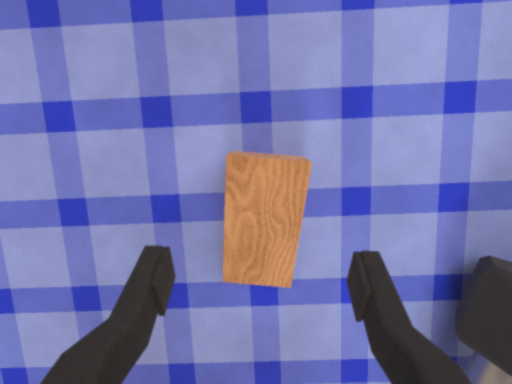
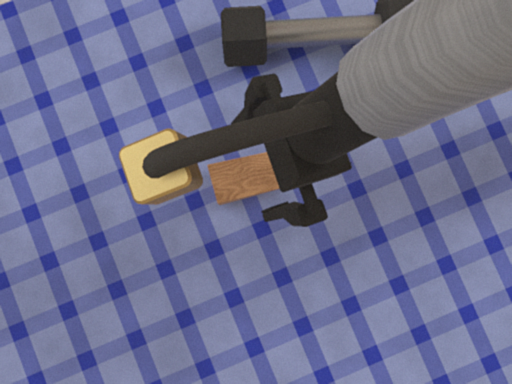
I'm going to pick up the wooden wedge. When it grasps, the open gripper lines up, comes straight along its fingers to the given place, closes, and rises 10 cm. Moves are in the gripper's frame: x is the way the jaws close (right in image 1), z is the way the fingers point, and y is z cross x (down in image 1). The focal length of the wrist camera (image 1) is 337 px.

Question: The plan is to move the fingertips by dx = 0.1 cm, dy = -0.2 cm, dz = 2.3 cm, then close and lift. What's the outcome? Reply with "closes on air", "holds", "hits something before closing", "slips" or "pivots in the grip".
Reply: closes on air

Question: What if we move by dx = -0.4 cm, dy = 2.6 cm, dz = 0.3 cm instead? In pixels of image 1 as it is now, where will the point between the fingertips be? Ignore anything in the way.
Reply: (250, 300)

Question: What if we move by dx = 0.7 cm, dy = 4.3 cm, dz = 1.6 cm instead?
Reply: (273, 299)

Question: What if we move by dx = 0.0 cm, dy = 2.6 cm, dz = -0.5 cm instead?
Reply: (259, 316)
